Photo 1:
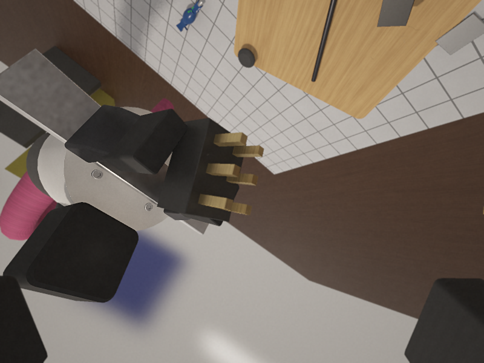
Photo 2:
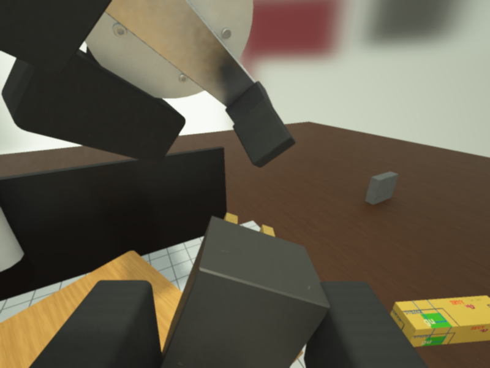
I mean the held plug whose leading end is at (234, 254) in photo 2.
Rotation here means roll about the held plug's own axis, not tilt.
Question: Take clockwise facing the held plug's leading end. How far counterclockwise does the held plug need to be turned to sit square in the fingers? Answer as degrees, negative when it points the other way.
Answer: -20

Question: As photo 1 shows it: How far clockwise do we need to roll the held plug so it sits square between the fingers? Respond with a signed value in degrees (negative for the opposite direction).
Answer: 20

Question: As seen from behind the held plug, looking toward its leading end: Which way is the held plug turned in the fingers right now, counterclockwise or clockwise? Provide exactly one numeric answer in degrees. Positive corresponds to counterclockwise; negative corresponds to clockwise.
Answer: -20
